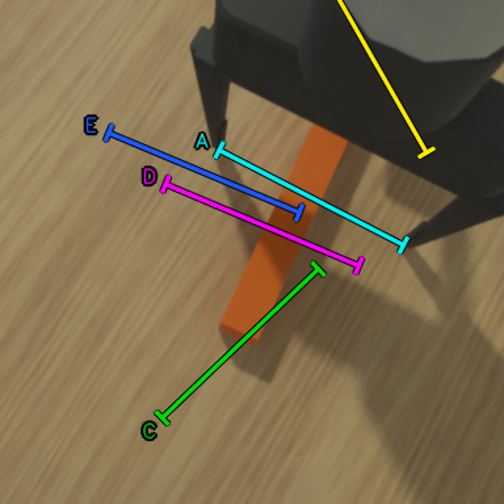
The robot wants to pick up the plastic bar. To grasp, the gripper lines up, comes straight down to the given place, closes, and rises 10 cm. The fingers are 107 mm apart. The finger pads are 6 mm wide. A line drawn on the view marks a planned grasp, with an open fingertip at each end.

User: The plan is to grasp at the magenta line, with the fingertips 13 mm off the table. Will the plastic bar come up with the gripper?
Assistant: Yes
